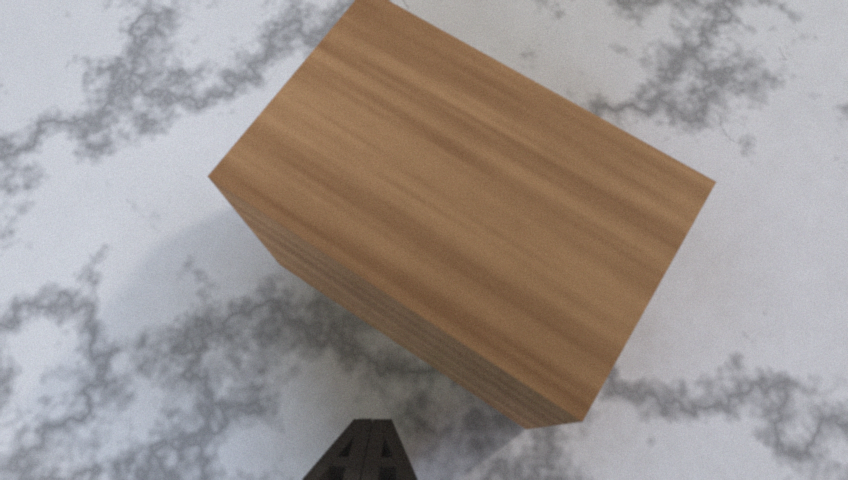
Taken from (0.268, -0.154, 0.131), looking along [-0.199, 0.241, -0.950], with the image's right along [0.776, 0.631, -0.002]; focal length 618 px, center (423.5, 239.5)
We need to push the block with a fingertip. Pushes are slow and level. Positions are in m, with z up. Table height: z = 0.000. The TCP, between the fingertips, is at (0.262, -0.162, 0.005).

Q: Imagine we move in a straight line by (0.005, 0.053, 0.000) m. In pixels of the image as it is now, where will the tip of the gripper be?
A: (555, 263)

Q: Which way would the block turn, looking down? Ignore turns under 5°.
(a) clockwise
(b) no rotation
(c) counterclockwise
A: c
